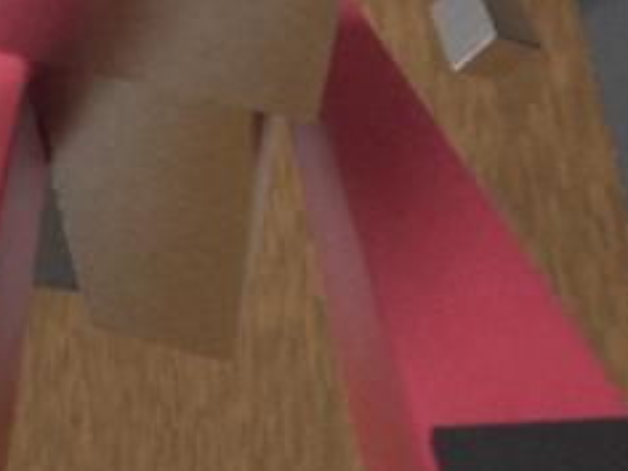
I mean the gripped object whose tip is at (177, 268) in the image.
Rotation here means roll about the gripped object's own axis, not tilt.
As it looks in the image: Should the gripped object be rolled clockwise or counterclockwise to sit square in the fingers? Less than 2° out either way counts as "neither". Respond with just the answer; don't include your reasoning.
Counterclockwise
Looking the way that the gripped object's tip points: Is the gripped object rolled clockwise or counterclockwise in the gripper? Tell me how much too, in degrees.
Clockwise, 17°
